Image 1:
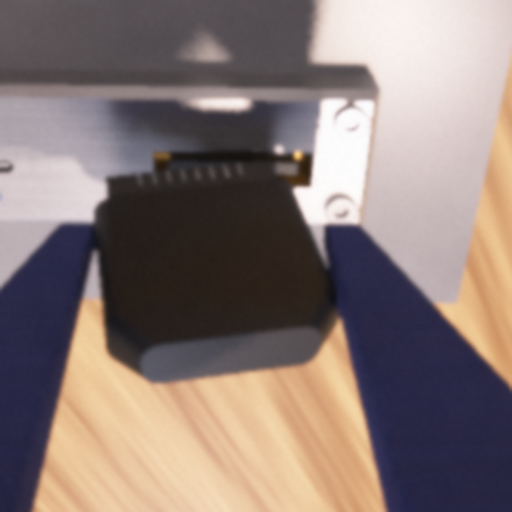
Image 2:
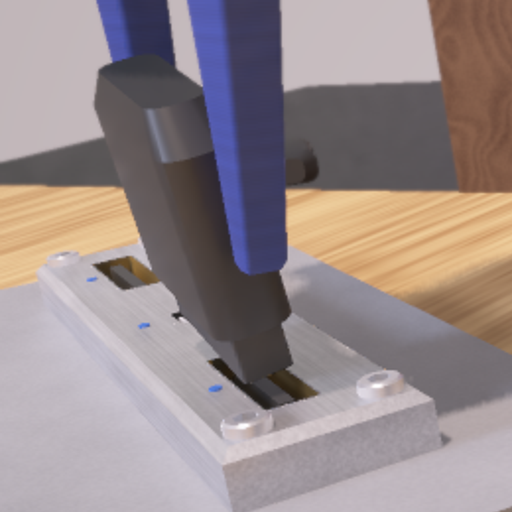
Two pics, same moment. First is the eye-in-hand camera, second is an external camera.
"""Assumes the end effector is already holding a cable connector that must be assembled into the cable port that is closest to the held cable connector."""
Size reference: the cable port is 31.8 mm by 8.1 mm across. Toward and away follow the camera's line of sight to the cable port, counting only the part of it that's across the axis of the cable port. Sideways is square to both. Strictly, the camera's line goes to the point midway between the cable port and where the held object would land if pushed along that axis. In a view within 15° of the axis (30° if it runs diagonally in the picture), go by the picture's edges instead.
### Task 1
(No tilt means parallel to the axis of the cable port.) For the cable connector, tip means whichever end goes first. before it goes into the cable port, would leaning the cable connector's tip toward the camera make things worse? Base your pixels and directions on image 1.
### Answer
yes
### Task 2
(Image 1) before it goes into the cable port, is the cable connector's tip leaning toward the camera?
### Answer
yes
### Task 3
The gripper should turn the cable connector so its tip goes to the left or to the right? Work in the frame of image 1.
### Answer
So the tip goes to the right.
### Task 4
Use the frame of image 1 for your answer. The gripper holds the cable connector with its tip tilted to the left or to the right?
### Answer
The tip is tilted to the left.
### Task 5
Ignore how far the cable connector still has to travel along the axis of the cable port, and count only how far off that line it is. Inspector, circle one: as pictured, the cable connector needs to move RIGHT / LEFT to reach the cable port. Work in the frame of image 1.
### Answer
Right
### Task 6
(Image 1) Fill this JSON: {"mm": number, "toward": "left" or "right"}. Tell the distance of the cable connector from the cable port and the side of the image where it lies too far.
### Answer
{"mm": 8.6, "toward": "left"}
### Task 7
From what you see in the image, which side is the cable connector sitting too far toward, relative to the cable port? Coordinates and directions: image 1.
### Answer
The left
